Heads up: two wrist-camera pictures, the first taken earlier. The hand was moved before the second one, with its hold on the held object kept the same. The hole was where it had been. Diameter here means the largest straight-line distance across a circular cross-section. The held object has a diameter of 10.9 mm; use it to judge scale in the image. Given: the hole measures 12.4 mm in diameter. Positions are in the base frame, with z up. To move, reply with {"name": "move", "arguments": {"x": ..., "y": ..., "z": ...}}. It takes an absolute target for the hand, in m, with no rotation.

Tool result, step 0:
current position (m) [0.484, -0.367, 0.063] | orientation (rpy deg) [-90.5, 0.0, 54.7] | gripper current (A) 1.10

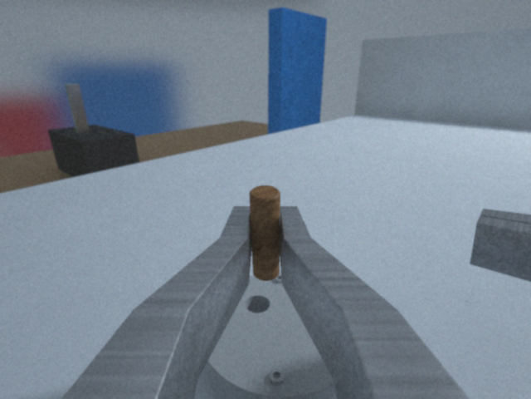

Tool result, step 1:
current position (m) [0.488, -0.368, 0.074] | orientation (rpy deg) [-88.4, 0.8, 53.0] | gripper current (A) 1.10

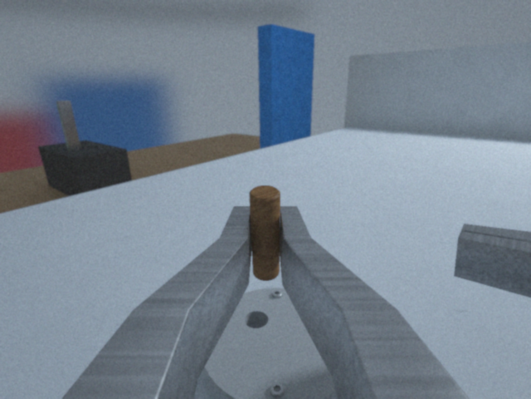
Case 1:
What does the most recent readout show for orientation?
[-88.4, 0.8, 53.0]

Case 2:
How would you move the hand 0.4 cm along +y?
{"name": "move", "arguments": {"x": 0.488, "y": -0.364, "z": 0.074}}

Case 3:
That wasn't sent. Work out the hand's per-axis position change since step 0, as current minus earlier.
[0.004, -0.001, 0.011]
